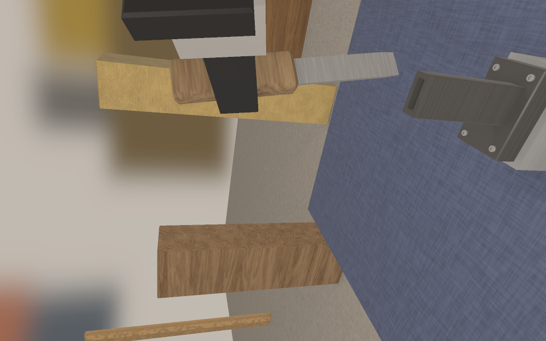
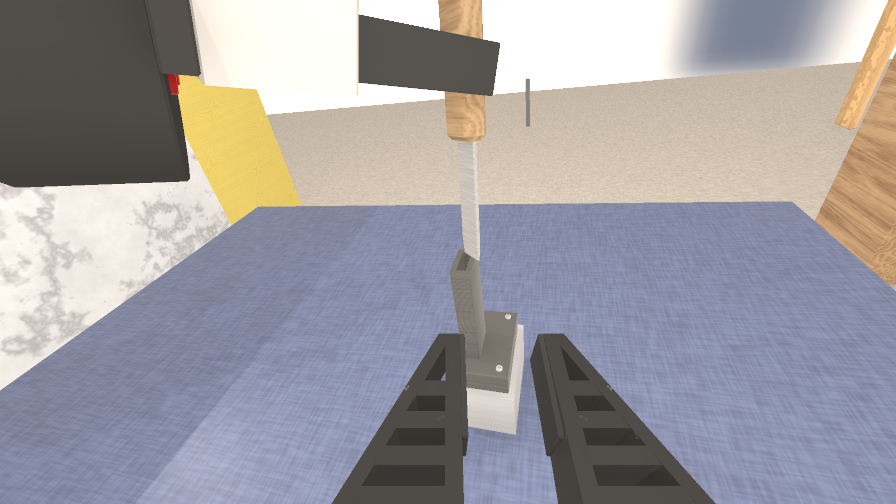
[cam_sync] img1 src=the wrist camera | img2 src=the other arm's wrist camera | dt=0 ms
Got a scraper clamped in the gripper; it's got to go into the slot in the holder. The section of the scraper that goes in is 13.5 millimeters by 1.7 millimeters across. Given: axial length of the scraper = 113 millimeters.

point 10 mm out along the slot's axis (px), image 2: (462, 245)
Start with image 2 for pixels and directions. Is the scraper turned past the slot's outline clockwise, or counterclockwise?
counterclockwise
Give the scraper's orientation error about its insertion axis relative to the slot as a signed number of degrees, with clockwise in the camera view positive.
-43°
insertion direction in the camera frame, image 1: [0.96, 0.02, 0.29]
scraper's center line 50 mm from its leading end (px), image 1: (303, 71)
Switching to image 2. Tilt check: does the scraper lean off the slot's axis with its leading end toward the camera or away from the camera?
toward
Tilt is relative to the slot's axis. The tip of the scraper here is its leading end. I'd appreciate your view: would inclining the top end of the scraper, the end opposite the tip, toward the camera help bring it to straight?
Yes
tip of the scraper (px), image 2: (472, 256)
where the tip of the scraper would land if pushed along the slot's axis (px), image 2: (474, 276)
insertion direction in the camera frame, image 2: [0.13, 0.83, 0.54]
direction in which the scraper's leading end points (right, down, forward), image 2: [0.07, 0.92, 0.39]
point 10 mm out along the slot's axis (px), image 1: (399, 92)
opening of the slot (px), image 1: (415, 94)
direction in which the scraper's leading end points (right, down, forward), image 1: [0.97, -0.14, 0.19]
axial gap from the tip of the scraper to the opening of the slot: 12 mm
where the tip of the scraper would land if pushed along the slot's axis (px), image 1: (415, 66)
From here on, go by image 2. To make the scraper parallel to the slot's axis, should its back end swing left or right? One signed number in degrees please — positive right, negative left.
-3
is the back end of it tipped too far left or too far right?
right
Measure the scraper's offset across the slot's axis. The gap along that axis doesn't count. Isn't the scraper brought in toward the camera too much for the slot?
Yes
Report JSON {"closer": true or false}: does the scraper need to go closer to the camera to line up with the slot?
{"closer": false}
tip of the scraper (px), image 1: (395, 63)
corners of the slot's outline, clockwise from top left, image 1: (418, 77), (424, 79), (412, 111), (407, 107)
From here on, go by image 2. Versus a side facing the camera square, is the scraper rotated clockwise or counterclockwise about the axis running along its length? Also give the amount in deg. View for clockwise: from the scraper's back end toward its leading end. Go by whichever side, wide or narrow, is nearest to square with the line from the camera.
counterclockwise, 29 degrees
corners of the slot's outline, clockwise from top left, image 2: (462, 252), (471, 252), (465, 270), (455, 270)
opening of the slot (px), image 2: (464, 261)
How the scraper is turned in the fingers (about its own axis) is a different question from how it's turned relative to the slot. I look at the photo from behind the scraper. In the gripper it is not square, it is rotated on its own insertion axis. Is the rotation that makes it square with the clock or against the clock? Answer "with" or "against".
against
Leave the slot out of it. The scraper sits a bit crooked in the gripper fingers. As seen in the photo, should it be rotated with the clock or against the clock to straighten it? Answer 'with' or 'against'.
against
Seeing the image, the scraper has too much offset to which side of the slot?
The right
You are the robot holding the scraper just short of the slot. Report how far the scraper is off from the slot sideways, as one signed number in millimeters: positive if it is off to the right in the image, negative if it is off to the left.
+4 mm
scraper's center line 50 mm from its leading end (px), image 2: (466, 151)
